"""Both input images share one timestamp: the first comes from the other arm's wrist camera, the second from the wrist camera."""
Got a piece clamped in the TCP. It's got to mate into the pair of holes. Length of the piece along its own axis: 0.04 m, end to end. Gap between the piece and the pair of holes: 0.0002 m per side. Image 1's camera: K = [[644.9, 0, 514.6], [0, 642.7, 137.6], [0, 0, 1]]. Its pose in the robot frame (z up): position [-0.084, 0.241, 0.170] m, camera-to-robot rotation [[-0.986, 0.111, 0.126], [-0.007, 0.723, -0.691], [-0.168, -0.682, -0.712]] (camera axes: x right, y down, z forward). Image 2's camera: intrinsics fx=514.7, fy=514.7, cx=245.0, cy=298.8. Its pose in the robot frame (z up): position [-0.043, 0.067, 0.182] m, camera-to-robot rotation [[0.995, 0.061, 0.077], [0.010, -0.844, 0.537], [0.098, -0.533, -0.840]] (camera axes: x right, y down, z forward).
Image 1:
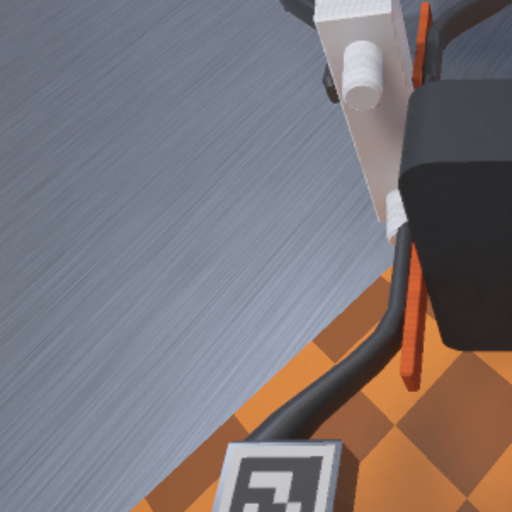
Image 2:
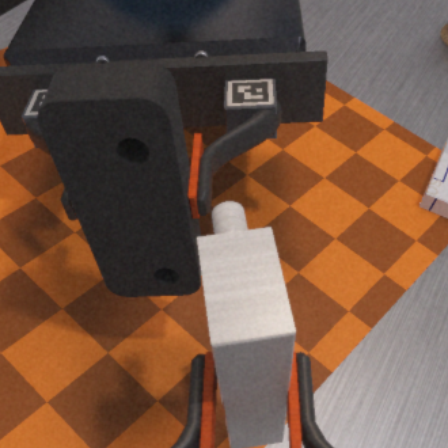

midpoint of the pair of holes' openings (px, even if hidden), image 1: (484, 210)
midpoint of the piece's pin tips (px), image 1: (385, 177)
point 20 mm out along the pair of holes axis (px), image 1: (486, 133)
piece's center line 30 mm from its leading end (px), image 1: (383, 89)
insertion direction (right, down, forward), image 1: [0.01, 0.78, -0.63]
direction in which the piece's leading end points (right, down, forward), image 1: [0.16, 0.70, -0.69]
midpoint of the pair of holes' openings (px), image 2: (151, 222)
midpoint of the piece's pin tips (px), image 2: (232, 269)
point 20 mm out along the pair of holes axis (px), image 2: (143, 276)
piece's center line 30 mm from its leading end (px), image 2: (249, 368)
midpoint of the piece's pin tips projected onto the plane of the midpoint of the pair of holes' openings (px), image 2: (233, 235)
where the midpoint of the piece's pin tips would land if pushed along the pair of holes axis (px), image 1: (377, 228)

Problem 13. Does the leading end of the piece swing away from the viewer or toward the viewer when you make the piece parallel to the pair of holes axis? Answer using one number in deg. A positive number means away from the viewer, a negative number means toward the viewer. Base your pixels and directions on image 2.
4

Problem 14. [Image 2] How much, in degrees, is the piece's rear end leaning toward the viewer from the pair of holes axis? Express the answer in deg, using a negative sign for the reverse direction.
-4

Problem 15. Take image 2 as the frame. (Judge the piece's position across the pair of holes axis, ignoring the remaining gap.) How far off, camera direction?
1.8 mm too far from the camera.

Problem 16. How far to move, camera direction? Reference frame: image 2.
1.8 mm toward the camera.

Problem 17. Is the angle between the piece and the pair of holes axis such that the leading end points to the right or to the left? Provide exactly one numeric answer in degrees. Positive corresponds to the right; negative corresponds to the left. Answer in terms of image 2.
-10

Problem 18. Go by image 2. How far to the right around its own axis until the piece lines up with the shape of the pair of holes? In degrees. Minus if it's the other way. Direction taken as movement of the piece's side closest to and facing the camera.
-1

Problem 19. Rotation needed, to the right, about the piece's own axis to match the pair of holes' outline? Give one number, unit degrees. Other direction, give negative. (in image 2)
-1
